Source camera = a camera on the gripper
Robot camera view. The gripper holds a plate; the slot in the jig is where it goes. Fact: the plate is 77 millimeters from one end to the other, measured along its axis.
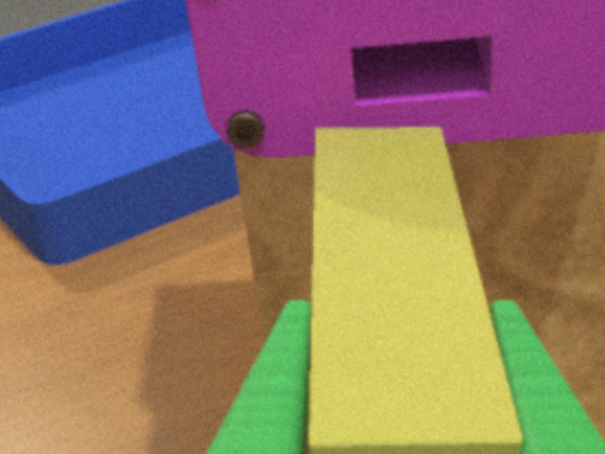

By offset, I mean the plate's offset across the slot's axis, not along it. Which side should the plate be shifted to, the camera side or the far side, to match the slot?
The camera side, 9.3 mm.
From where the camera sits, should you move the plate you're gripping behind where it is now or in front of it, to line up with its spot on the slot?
In front
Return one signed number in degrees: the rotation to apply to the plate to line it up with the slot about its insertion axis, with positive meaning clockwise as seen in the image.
-4
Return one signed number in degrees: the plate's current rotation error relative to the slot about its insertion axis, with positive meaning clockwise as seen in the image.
4
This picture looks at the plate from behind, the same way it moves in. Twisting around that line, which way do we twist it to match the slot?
Counterclockwise.
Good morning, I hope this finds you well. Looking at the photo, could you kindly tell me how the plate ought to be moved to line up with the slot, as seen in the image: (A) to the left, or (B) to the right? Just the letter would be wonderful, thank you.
B
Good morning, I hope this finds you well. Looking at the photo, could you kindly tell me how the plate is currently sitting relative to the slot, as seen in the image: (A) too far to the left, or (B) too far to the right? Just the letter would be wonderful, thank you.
A
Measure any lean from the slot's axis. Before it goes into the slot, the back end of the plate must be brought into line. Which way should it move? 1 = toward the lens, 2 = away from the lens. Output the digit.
2
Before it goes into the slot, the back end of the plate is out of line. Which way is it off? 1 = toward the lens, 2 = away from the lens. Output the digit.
1
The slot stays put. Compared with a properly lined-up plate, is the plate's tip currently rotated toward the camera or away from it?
The tip is rotated 8° away from the camera.
